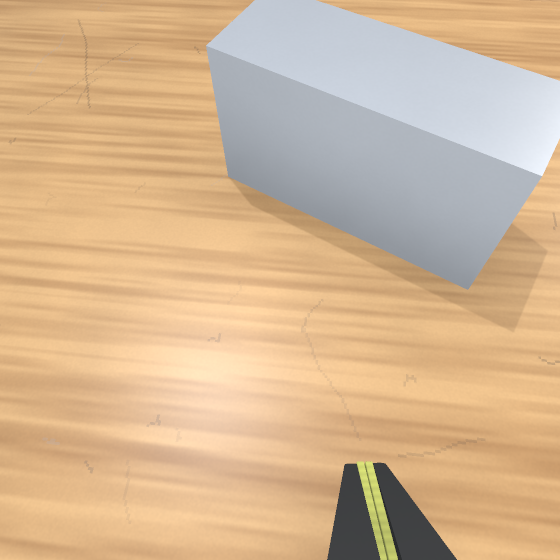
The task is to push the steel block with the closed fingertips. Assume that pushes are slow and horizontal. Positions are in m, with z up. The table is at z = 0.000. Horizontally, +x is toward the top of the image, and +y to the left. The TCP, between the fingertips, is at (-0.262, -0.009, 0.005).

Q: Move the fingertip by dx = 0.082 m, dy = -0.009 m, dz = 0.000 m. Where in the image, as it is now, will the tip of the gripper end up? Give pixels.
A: (371, 202)

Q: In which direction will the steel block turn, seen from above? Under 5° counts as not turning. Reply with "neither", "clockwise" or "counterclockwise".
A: counterclockwise
